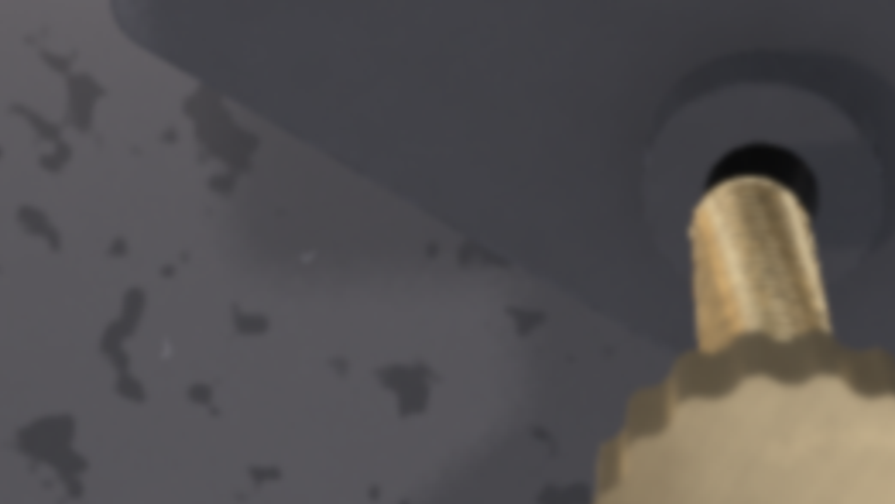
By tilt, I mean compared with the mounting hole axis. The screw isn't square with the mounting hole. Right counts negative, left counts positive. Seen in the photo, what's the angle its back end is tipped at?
-3°

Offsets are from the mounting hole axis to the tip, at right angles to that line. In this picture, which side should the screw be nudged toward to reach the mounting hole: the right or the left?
It should be nudged toward the right.

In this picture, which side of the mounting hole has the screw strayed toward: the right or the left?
It has strayed toward the left.

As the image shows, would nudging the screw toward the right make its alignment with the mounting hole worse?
No

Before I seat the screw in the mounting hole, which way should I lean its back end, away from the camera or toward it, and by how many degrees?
Away from the camera, by 3 degrees.
